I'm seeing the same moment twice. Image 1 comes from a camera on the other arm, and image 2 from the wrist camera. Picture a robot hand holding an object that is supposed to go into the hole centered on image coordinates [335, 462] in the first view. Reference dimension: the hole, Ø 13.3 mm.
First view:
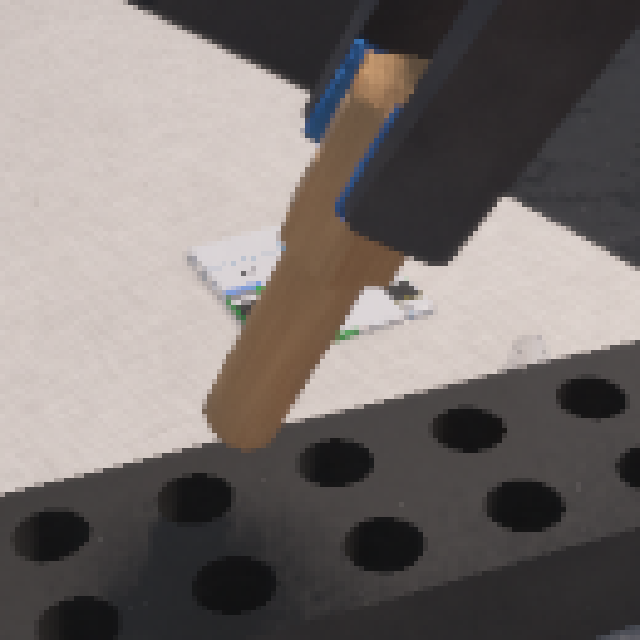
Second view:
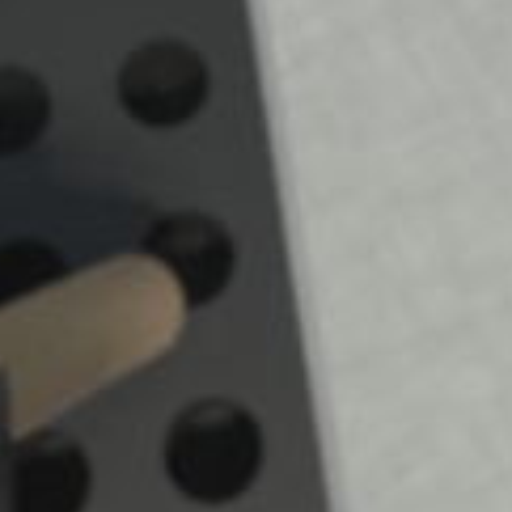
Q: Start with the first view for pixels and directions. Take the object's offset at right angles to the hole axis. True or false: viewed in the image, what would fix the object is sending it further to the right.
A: True
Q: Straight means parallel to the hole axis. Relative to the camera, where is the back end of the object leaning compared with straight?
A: Toward the camera
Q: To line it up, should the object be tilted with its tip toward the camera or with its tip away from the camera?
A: Tilt it 18° with its tip toward the camera.
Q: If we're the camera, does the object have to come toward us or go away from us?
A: away from us
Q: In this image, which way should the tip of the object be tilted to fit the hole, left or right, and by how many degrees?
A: Right, 22 degrees
